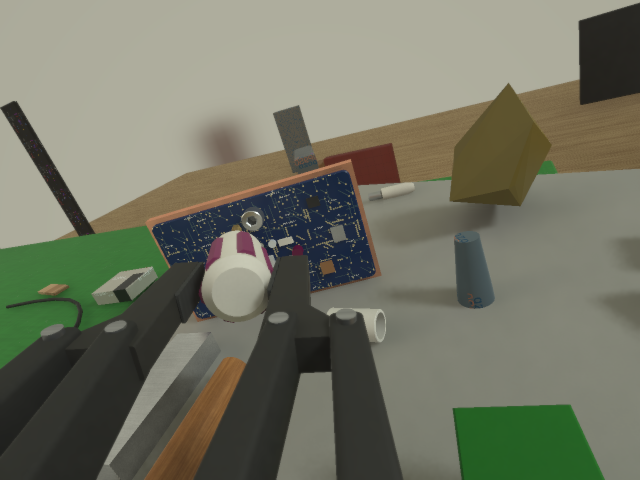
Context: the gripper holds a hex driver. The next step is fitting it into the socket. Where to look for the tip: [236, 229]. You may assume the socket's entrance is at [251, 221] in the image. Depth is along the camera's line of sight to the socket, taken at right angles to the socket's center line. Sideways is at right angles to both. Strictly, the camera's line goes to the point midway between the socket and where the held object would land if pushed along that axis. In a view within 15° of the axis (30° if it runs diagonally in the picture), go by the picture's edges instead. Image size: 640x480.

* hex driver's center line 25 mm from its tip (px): [236, 237]
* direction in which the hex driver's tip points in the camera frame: [-0.22, -0.20, 0.96]
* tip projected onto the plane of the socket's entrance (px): [239, 222]
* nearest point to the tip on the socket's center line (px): [248, 227]

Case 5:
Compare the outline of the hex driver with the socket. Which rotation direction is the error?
Clockwise

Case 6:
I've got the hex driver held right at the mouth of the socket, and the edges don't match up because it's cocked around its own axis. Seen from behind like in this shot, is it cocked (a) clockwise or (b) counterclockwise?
a

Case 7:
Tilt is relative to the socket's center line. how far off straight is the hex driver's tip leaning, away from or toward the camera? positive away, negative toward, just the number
+18°

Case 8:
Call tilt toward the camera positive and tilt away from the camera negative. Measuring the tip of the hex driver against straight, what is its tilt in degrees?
-18°

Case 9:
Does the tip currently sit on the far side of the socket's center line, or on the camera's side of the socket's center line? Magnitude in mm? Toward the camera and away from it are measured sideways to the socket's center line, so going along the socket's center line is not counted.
4 mm to the far side

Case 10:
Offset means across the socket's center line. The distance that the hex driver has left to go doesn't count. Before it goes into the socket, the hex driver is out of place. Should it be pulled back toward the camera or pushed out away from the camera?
Pulled back

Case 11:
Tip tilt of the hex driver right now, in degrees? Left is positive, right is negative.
+5°

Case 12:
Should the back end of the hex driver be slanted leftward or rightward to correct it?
It should be slanted leftward.
